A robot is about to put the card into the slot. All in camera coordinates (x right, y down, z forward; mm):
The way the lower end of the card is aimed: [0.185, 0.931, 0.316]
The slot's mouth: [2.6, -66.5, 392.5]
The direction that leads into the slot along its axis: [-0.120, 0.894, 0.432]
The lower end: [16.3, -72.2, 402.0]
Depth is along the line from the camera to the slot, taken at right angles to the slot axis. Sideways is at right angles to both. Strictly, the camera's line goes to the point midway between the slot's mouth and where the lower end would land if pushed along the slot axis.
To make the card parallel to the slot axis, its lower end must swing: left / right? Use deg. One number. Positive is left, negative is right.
18

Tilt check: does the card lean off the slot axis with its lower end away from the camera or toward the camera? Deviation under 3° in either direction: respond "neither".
toward

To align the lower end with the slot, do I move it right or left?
left

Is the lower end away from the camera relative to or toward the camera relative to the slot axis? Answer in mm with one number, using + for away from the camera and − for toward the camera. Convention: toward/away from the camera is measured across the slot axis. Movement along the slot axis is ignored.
12
